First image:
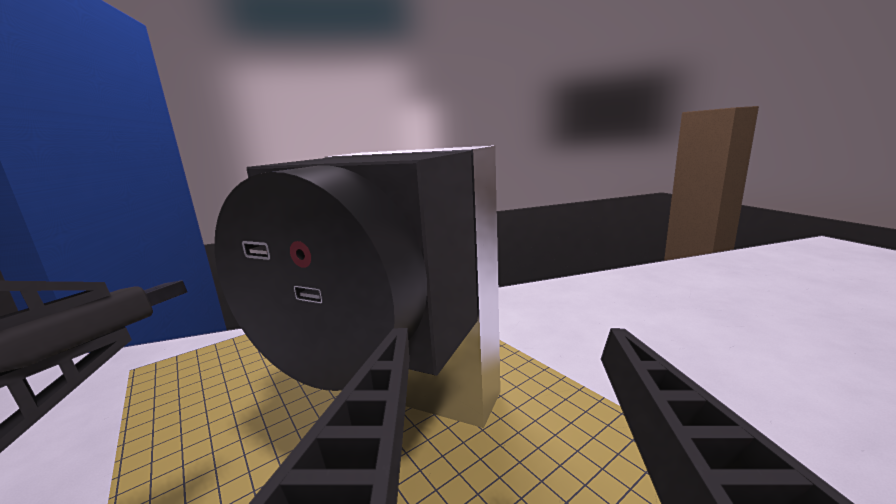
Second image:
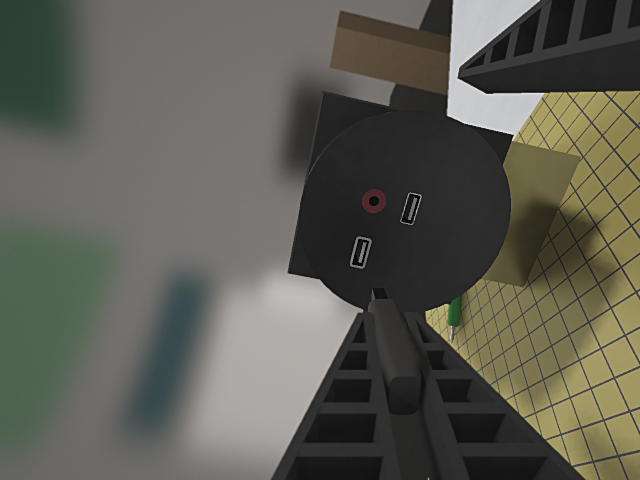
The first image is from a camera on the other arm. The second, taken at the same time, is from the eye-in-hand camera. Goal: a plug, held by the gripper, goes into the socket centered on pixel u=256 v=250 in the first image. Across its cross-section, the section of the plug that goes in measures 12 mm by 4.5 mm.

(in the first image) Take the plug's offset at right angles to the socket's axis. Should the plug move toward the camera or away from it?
toward
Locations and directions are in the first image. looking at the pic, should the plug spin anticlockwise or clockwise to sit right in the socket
clockwise
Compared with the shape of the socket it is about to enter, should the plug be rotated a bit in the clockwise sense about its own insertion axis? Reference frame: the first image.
Yes
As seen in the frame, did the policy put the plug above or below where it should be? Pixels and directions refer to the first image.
Below
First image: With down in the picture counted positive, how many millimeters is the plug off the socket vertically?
3 mm
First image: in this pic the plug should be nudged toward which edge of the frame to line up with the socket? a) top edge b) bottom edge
a
